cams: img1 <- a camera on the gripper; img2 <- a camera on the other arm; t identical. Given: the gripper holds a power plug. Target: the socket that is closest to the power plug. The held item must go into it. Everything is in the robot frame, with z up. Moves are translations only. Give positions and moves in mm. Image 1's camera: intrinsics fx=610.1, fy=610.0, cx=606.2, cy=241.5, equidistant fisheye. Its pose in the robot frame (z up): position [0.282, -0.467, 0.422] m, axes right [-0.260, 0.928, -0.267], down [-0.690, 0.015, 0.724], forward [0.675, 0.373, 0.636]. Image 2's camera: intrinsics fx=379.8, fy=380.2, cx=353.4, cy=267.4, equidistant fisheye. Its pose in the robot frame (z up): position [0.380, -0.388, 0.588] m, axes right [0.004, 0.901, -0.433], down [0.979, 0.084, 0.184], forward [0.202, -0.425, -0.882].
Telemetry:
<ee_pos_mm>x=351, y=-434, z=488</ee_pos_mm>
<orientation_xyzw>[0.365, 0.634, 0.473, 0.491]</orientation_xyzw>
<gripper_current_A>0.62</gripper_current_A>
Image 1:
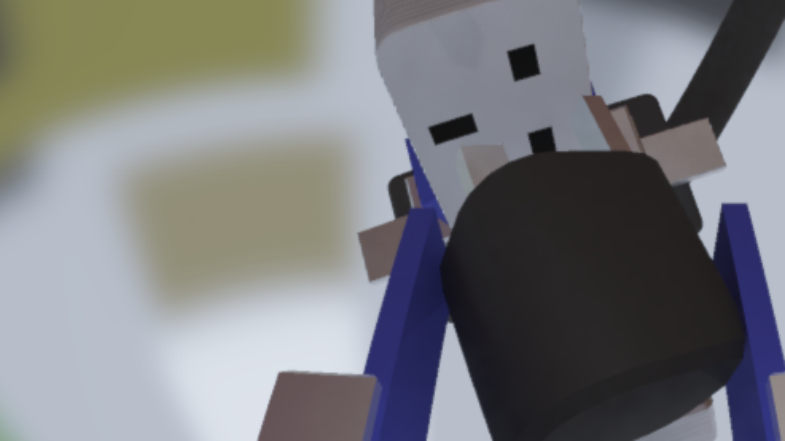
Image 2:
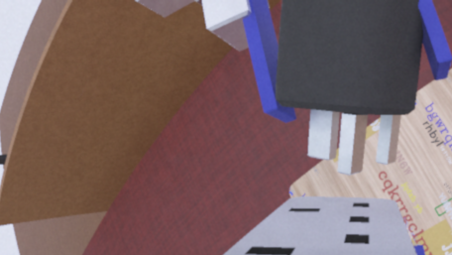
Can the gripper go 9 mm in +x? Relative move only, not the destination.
x=9, y=0, z=0
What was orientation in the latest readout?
[0.365, 0.634, 0.473, 0.491]
